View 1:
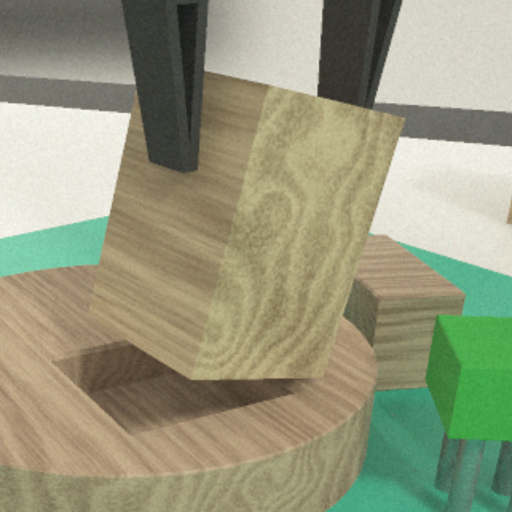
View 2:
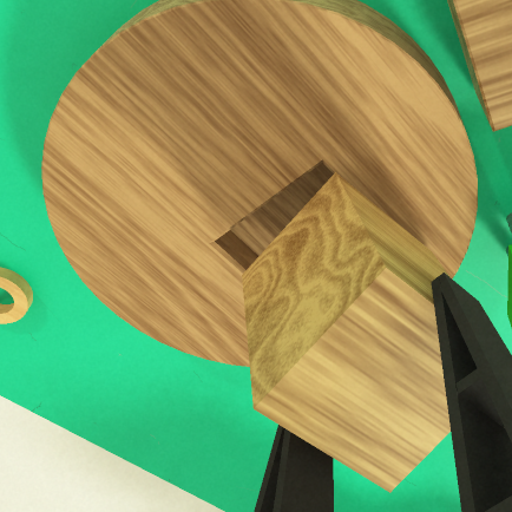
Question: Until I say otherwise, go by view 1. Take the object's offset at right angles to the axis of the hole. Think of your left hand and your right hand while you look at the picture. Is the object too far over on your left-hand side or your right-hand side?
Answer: It's too far over on the right-hand side.
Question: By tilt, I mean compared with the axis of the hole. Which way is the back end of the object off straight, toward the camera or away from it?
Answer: Away from the camera, by 8°.
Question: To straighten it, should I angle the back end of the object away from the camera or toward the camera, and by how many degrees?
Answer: Toward the camera, 8 degrees
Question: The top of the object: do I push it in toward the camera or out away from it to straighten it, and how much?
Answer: In toward the camera, 8 degrees
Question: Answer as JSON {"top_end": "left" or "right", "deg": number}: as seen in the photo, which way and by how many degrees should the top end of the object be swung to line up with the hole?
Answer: {"top_end": "left", "deg": 12}
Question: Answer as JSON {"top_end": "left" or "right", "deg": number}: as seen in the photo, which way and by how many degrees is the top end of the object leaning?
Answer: {"top_end": "right", "deg": 12}
